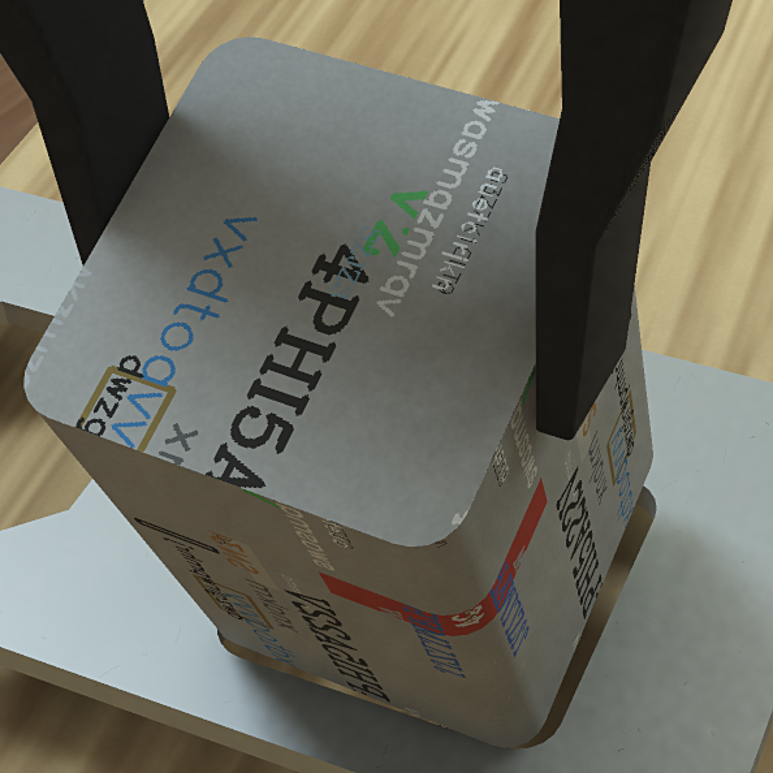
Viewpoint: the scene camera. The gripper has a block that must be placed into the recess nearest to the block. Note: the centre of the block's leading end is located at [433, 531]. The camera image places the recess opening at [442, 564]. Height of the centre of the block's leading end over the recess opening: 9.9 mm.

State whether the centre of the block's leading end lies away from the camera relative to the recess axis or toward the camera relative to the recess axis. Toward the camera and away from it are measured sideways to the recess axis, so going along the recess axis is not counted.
toward

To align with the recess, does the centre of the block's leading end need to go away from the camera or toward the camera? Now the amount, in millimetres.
away, 2 mm

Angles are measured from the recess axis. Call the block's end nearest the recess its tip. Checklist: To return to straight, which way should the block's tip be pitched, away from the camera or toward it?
The tip should be pitched 19° toward the camera.

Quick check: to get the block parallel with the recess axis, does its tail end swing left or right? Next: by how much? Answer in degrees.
right, 7°

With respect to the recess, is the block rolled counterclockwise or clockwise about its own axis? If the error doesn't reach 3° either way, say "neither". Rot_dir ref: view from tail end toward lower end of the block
neither

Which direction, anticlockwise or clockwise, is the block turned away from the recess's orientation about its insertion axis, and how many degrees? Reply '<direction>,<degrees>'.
clockwise,2

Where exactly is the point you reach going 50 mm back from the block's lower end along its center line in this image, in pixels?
[369, 380]

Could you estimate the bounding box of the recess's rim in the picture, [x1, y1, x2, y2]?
[201, 403, 667, 760]

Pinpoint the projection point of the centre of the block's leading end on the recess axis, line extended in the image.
[439, 521]

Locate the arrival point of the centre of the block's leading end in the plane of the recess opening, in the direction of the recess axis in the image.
[436, 573]

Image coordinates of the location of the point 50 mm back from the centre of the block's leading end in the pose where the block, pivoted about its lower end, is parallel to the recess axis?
[415, 275]
